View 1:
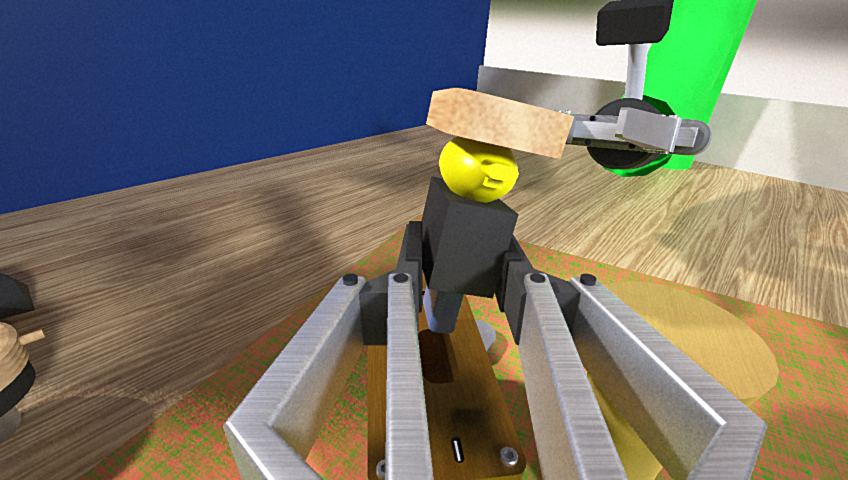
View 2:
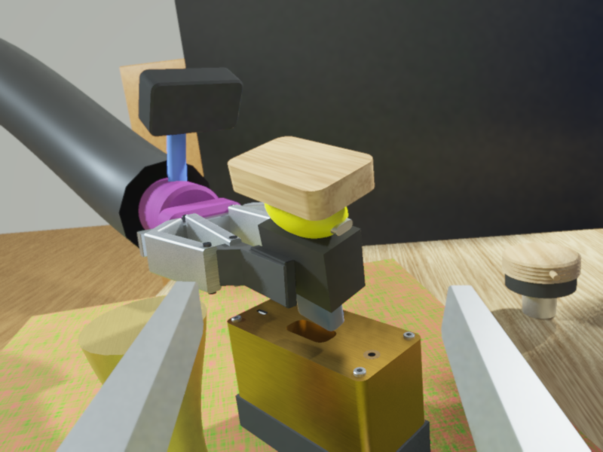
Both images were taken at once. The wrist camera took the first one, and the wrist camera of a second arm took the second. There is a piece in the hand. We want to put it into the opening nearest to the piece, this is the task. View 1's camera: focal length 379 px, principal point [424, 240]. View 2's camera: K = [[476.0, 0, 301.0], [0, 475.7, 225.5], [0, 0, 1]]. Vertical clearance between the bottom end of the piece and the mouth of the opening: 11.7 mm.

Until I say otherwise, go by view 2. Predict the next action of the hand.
Swing the piece's back end 2 deg right and 15 deg farther from the camera, pivoting on its leading end. Shift the piece 6.2 mm left and 8.1 mm farther from the camera. Then slide it straight in.
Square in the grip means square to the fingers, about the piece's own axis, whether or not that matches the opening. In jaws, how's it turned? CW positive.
-7°
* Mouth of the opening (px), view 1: [437, 353]
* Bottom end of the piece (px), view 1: [437, 316]
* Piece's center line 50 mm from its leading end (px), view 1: [466, 205]
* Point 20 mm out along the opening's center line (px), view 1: [440, 317]
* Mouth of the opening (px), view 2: [310, 330]
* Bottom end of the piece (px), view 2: [320, 316]
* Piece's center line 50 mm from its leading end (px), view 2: [308, 235]
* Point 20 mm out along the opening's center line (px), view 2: [306, 297]
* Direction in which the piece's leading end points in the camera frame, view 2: [0.14, 0.85, 0.50]
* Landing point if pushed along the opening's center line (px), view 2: [323, 336]
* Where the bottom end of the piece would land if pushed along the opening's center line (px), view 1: [435, 336]
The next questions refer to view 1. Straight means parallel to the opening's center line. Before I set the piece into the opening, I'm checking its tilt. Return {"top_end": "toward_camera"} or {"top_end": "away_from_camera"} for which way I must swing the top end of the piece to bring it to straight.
{"top_end": "toward_camera"}
